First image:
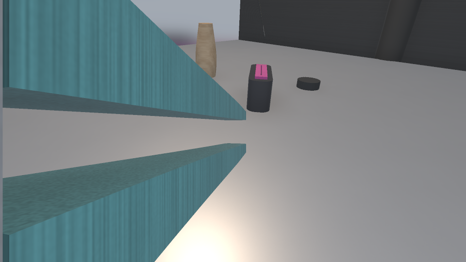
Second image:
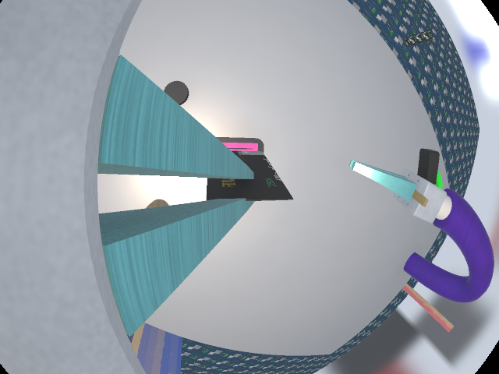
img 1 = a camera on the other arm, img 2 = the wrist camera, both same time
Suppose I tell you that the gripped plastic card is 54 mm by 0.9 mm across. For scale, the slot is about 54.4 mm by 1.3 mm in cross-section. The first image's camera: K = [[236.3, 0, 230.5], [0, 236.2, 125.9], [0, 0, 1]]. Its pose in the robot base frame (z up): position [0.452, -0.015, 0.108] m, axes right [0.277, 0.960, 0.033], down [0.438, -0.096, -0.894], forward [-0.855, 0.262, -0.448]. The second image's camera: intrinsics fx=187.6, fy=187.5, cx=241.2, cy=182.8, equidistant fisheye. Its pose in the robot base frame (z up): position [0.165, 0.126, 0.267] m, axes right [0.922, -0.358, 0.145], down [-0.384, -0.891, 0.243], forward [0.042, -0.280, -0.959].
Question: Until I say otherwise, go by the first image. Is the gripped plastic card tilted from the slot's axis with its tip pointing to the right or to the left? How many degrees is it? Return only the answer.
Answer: 16° right
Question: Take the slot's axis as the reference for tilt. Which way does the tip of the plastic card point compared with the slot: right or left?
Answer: Right
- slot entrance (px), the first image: (261,69)
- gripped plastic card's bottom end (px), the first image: (264,35)
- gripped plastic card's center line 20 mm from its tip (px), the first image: (261,16)
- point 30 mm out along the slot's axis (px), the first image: (263,44)
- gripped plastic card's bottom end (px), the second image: (235,151)
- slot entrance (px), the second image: (230,148)
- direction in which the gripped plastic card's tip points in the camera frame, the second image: [-0.14, -0.49, 0.86]
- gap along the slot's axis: 40.9 mm
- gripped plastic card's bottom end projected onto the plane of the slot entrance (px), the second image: (232,148)
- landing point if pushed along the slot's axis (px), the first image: (261,70)
